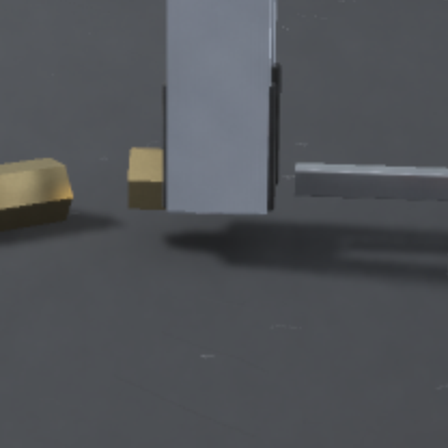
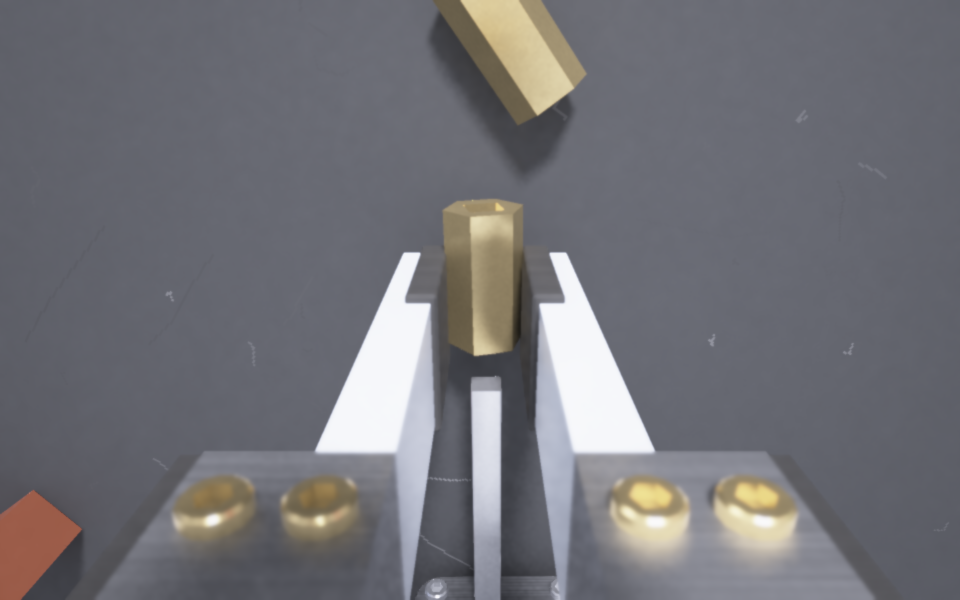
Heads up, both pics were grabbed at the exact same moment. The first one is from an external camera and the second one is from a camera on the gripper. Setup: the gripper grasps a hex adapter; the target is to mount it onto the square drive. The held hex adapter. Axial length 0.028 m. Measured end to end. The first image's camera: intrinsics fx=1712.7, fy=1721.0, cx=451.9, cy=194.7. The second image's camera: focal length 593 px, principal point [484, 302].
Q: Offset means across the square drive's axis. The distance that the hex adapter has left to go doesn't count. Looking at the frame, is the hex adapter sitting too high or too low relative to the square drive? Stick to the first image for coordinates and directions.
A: Too low

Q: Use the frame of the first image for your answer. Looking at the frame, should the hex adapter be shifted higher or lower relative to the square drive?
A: Higher

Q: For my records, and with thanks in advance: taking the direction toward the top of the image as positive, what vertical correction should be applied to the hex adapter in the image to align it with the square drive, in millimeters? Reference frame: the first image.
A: +1.2 mm
